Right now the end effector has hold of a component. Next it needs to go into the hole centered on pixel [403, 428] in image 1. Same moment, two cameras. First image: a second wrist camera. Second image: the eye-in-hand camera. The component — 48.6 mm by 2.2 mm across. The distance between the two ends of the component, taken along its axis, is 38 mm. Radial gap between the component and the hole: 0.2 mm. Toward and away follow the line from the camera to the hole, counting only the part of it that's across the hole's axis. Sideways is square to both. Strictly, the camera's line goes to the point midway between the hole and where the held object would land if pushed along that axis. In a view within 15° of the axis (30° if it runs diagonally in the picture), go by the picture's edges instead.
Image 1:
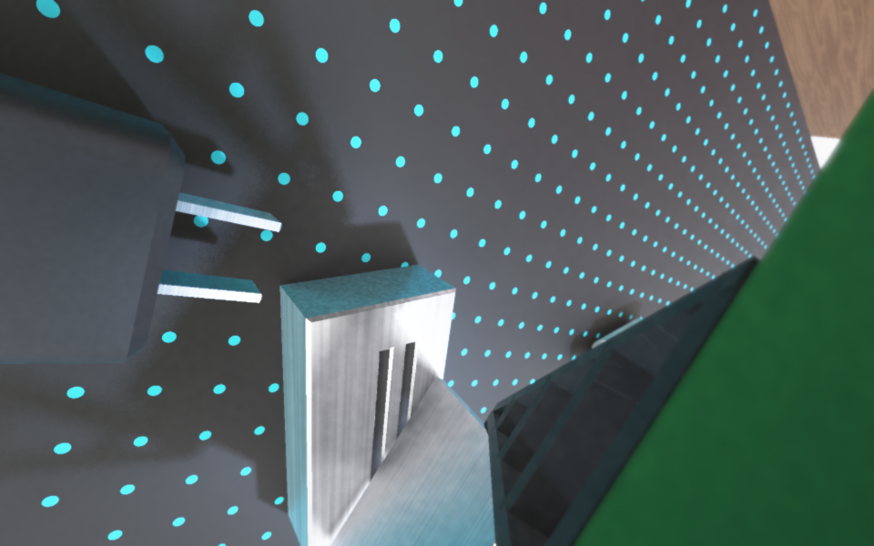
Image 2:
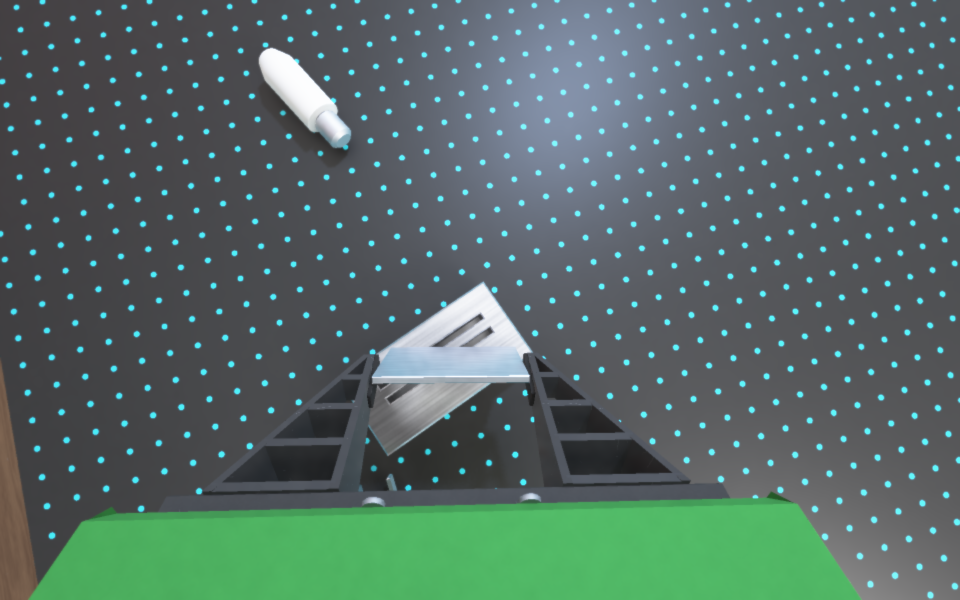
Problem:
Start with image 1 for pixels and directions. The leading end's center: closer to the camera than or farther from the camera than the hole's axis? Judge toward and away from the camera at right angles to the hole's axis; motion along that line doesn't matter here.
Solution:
farther
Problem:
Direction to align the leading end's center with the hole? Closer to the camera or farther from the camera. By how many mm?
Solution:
closer, 4.3 mm
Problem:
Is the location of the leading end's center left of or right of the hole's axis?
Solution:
left
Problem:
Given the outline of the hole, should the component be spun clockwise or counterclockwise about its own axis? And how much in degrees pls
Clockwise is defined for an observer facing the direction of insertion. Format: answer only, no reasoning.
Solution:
counterclockwise, 34 deg
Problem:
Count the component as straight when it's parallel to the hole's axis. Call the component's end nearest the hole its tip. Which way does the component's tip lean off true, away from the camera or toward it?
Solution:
Away
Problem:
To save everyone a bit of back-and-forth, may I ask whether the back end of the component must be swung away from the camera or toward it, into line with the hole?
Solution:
Away
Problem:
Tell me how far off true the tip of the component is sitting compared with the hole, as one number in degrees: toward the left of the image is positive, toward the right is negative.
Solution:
-6°
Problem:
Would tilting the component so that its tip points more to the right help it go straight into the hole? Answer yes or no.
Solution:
no
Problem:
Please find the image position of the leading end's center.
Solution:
(386, 461)
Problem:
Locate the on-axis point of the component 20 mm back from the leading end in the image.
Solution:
(417, 524)
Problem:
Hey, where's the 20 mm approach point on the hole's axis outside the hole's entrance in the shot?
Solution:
(453, 490)
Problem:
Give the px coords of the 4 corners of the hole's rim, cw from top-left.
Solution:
(407, 345), (417, 342), (399, 496), (391, 501)
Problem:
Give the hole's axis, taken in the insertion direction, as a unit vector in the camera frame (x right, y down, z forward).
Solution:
[-0.57, -0.37, 0.73]
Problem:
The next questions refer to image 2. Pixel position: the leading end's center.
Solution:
(453, 349)
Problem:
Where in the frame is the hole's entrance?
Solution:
(431, 350)
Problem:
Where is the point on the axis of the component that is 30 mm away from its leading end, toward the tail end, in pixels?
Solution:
(451, 372)
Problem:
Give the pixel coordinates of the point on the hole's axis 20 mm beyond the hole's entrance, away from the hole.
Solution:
(428, 349)
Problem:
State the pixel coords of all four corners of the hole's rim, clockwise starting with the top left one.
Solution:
(376, 384), (480, 313), (483, 318), (380, 389)
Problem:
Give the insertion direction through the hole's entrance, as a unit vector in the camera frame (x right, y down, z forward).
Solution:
[-0.04, 0.13, 0.99]
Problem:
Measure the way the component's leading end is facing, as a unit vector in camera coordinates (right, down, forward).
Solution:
[-0.02, -0.14, 0.99]
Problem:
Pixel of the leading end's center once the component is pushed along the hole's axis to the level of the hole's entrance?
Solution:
(453, 349)
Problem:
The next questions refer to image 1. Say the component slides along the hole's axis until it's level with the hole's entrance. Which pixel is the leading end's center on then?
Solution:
(384, 458)
